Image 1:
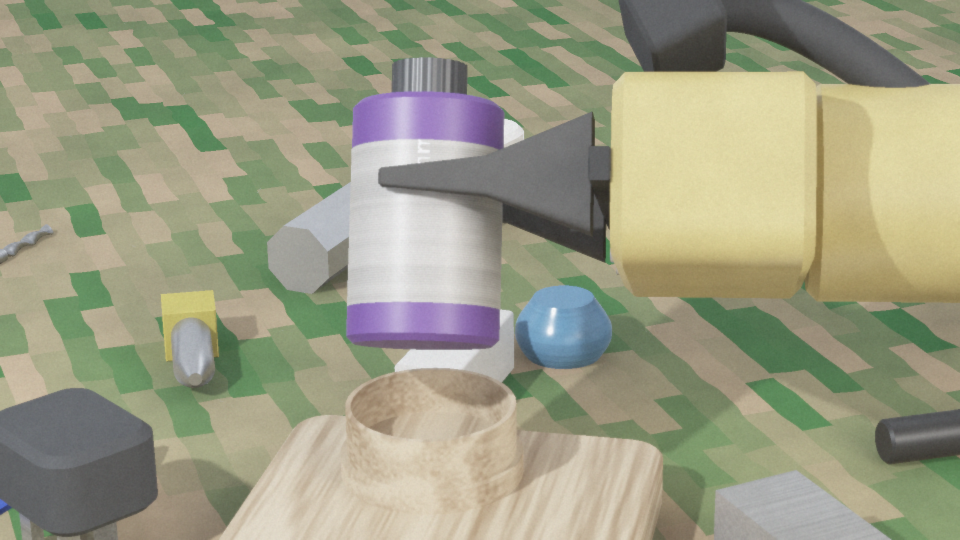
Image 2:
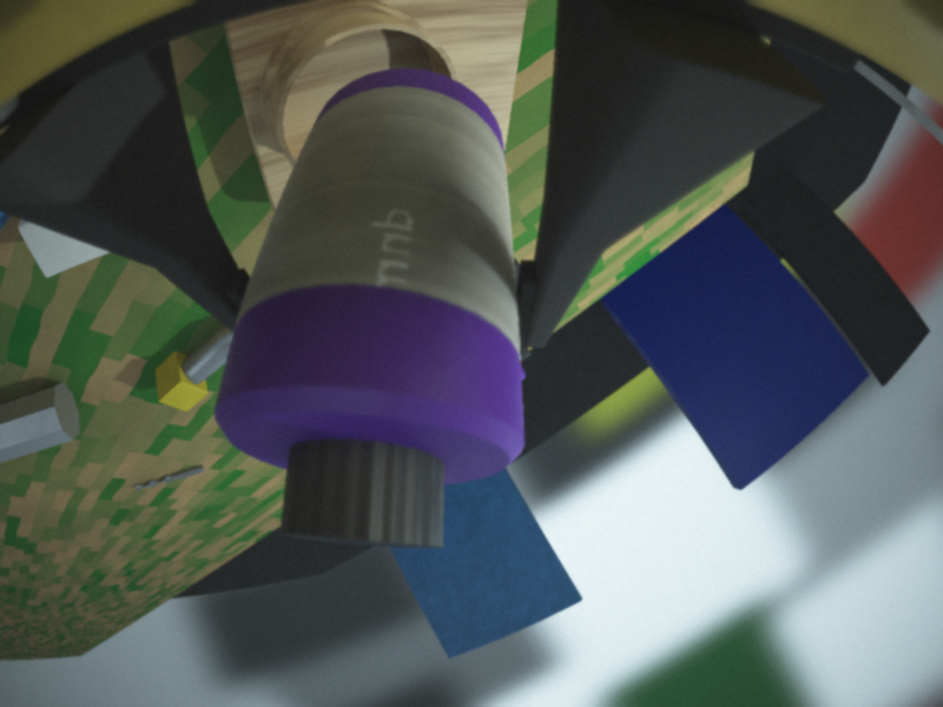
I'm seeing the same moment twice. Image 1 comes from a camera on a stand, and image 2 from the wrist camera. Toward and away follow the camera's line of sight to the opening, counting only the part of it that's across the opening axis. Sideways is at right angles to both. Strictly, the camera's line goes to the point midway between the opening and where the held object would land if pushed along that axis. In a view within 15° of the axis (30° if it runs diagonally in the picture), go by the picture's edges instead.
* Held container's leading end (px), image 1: (422, 345)
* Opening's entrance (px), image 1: (430, 403)
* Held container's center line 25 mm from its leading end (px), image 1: (424, 260)
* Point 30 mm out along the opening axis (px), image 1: (428, 310)
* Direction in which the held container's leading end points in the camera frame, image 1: [-0.02, 0.99, -0.11]
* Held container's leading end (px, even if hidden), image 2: (407, 149)
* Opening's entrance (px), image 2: (372, 113)
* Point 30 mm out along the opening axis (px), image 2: (415, 167)
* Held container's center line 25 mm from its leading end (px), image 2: (394, 221)
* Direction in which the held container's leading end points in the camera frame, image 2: [0.00, -0.89, 0.46]
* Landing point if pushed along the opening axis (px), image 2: (380, 116)
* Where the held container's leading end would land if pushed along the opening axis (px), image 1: (424, 405)

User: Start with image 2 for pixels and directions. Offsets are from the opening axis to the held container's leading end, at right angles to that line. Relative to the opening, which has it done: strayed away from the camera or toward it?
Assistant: away

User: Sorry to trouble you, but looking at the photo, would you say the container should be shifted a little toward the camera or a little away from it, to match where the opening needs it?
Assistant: toward
